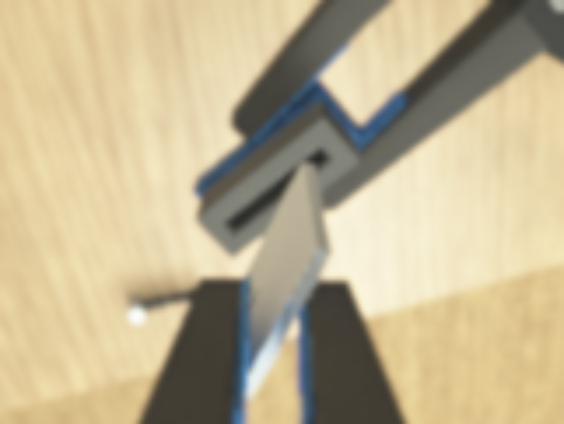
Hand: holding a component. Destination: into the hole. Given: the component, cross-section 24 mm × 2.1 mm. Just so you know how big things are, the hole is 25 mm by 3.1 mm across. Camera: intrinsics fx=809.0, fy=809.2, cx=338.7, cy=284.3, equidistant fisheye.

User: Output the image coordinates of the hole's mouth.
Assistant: (276, 191)

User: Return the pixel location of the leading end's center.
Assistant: (276, 225)

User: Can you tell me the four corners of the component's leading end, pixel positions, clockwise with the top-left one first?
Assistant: (302, 160), (314, 166), (251, 287), (240, 282)

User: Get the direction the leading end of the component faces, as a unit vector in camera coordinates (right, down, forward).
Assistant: [-0.10, -0.47, 0.88]

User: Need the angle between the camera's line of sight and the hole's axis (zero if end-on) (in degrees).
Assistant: 22

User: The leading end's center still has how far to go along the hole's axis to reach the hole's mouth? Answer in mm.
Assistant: 28.0 mm

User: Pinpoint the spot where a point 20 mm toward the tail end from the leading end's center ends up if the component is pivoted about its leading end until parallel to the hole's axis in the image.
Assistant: (274, 284)

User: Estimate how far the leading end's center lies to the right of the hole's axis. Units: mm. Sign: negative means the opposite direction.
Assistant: 0.2

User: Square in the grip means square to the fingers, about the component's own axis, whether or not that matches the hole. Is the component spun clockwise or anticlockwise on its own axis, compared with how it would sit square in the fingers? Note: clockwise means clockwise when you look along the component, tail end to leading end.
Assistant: clockwise

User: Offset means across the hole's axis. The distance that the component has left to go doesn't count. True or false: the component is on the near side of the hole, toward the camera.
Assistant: True

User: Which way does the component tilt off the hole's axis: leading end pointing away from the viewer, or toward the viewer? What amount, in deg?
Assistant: 1° away

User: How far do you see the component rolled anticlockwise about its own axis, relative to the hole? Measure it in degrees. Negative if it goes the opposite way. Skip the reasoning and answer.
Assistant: 24

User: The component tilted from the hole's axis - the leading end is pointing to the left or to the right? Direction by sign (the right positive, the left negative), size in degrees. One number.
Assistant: -2
